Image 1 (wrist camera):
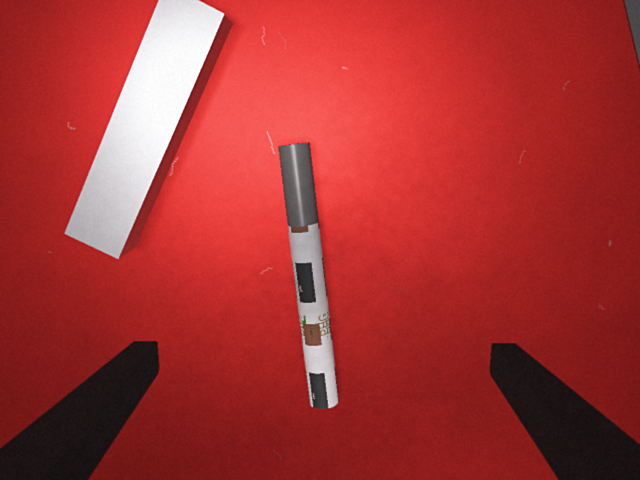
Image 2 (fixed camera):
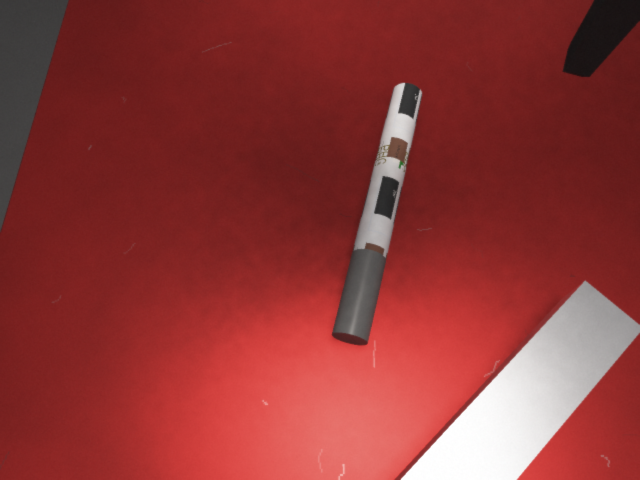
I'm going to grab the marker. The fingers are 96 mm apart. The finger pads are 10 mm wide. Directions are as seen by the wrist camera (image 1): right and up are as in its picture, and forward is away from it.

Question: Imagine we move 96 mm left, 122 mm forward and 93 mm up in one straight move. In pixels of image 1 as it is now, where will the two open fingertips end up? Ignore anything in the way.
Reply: (47, 126) and (230, 126)

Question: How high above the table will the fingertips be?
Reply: -10 mm

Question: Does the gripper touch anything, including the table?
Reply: Yes

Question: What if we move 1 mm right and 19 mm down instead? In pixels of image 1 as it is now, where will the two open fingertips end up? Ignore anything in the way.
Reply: (161, 419) and (493, 422)

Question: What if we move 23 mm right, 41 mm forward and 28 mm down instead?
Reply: (255, 405) and (515, 406)

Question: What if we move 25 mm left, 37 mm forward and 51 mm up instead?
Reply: (120, 190) and (386, 191)

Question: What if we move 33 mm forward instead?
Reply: (187, 334) and (459, 335)

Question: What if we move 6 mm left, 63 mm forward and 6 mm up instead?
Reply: (190, 306) and (424, 307)

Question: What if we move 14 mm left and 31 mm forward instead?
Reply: (146, 336) and (420, 337)
